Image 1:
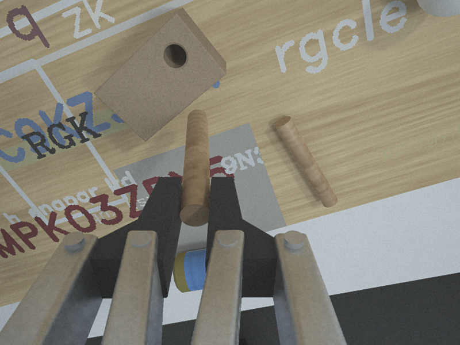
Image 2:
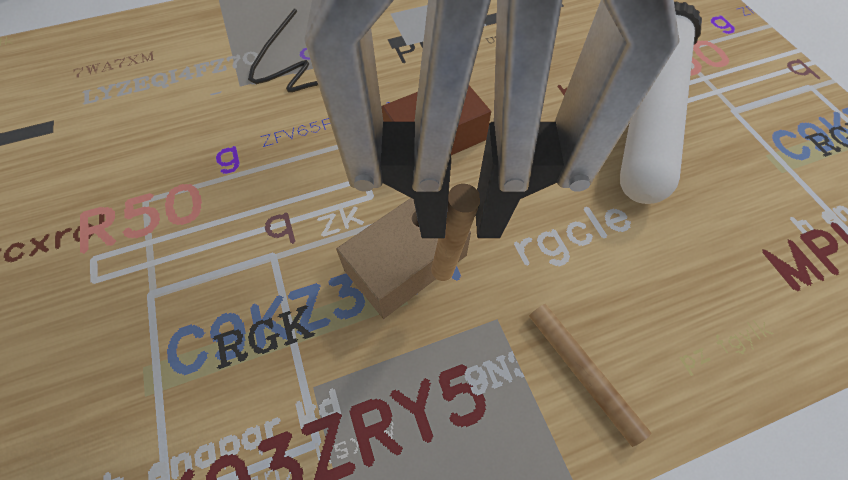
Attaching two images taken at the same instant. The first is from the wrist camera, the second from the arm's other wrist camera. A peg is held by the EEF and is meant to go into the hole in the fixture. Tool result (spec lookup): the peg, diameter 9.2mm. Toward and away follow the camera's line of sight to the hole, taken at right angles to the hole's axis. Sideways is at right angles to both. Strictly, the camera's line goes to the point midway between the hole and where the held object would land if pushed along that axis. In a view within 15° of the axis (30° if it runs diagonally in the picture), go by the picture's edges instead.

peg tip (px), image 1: (197, 118)
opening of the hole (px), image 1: (174, 56)
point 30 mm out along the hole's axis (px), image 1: (162, 75)
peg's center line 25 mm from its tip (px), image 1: (197, 148)
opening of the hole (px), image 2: (422, 217)
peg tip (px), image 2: (442, 270)
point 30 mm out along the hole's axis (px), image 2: (422, 175)
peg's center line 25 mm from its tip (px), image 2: (449, 247)
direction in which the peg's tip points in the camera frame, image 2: [-0.06, 0.39, 0.92]
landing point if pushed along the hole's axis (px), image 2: (442, 272)
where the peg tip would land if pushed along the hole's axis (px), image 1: (198, 117)

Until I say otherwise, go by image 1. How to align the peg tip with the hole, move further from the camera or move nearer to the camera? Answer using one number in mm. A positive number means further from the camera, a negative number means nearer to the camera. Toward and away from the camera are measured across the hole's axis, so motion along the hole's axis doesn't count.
-21

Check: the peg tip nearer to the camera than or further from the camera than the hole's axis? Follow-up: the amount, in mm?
21 mm further

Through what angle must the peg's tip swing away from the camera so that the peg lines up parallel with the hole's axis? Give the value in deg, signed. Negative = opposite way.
4

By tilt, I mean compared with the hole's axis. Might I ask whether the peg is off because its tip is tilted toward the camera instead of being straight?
Yes

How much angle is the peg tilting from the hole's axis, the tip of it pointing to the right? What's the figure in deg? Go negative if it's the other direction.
-5

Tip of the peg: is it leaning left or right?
Left.

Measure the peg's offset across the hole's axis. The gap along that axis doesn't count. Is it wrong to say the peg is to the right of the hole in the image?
No
